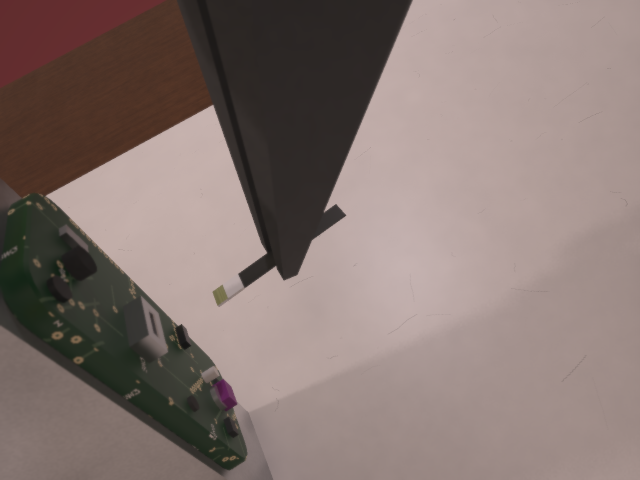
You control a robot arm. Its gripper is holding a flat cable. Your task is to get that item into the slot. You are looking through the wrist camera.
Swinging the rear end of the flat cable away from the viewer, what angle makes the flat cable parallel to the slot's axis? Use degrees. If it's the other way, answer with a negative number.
4
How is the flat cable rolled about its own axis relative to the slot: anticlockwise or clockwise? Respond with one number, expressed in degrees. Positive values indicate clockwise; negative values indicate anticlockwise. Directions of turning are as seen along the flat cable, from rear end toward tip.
2
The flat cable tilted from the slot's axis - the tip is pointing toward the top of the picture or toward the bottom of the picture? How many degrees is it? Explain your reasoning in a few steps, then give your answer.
Tip at x=215, y=299
30 mm back along its center line: x=293, y=243
If it were straight, that would be at x=296, y=249
The difference has a component of 6.8 px toward the top of the picture
At about 3.14 px/mm, that's 6.8 / 3.14 = 2.2 mm
Its rear end leans asin(2.2 / 30) = 4° that way, so its tip points toward the bottom of the picture
Answer: 4° down
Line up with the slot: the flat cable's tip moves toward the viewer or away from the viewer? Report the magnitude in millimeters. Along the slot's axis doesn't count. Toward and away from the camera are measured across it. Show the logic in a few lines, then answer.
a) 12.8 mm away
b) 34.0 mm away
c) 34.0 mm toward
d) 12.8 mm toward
Tip at x=215, y=299, slot at x=154, y=323
Gap along the axis ≈ 9.9 mm
Pushed straight in, it lands at x=188, y=316
Its miss has a component of 32.0 px away from the viewer
Scale that way ≈ 0.94 px/mm
Offset = 32.0 / 0.94 = 34.0 mm
Answer: c
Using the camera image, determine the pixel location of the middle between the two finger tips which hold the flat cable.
x=279, y=261
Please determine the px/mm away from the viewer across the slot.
1.2
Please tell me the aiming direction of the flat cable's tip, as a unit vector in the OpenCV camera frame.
[-0.81, 0.58, -0.02]
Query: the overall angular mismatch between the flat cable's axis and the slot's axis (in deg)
6
